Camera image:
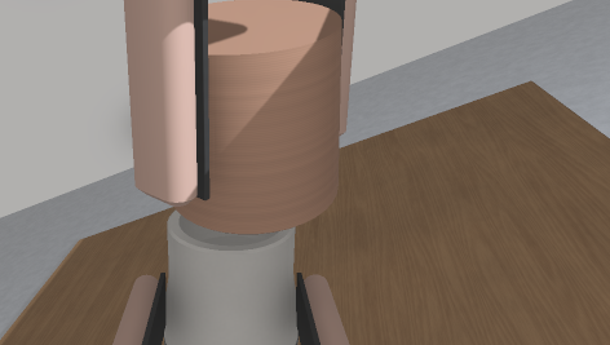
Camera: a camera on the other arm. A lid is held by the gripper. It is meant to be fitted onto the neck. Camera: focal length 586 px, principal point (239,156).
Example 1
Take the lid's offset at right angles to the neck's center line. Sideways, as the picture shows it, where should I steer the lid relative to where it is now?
Further left
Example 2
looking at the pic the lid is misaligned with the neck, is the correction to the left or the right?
to the left
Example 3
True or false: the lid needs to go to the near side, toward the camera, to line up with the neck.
False
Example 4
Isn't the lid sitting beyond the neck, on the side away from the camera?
No
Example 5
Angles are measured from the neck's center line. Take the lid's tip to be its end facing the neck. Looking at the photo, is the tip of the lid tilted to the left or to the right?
To the right.
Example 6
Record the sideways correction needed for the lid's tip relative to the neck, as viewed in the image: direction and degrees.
Left, 4°
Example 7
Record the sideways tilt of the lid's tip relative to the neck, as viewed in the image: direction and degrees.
Right, 4°
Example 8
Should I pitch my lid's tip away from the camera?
No.
